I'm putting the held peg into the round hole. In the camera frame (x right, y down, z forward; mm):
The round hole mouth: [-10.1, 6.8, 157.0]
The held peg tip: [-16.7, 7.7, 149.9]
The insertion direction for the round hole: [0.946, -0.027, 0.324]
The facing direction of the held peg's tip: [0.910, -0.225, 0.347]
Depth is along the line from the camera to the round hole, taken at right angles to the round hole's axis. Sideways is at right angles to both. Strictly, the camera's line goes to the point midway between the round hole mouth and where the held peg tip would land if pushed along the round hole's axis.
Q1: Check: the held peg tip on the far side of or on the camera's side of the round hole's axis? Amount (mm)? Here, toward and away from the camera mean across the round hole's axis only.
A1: 4.6 mm to the camera's side

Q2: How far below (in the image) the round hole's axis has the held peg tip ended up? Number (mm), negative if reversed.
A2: +0.9

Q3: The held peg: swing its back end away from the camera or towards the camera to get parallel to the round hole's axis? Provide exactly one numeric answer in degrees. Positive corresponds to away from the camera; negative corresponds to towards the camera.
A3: +1

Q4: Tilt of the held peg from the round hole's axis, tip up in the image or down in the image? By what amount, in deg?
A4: 12° up
